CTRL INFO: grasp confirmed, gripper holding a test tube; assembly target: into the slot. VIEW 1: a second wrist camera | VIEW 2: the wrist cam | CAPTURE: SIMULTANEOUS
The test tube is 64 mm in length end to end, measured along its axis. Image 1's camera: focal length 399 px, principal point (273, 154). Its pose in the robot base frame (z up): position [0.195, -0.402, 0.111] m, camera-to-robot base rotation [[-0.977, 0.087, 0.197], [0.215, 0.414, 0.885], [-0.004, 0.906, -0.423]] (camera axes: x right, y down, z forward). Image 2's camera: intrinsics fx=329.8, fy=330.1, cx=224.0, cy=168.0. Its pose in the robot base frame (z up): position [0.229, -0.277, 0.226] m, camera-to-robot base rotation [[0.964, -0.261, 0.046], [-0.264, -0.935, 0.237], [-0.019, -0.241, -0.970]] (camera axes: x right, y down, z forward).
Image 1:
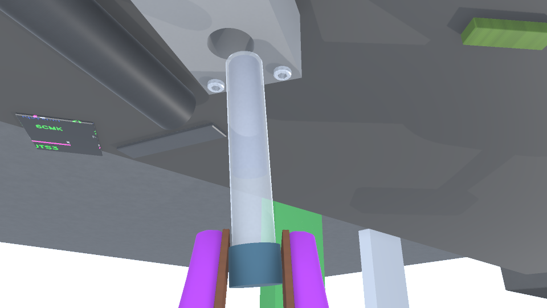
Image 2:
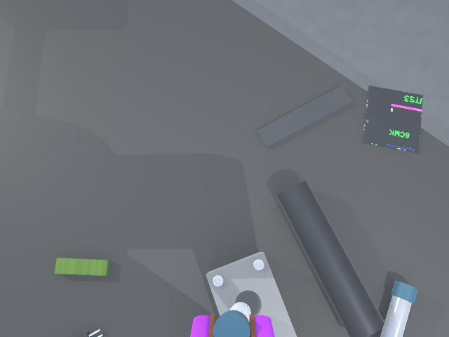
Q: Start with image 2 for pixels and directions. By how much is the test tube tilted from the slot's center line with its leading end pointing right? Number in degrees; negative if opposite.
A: 5

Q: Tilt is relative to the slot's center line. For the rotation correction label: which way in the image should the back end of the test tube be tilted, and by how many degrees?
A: Right, 5°

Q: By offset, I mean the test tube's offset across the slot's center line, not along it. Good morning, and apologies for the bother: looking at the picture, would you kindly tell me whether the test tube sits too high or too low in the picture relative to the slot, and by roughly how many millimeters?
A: Too low, by 2.9 mm

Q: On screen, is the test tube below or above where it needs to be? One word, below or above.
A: below

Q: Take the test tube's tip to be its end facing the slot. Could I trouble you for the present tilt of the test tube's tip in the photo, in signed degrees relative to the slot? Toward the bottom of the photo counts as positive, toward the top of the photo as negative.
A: +4°

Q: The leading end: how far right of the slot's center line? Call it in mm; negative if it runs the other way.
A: -4.4

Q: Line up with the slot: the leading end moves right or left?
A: Right
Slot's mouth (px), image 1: (230, 44)
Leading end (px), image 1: (243, 60)
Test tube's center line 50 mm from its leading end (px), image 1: (253, 228)
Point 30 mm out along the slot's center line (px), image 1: (225, 129)
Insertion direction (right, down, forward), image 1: [0.00, -0.91, 0.42]
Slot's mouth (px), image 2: (248, 304)
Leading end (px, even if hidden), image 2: (240, 312)
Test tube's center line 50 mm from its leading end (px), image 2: (234, 326)
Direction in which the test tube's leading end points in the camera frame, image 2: [0.10, 0.30, 0.95]
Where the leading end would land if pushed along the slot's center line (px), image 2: (240, 309)
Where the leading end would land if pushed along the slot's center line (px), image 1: (244, 39)

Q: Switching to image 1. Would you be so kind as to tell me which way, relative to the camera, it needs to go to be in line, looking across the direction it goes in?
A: Away from the camera

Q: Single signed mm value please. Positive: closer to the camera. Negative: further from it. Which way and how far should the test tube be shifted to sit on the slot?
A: -3.2
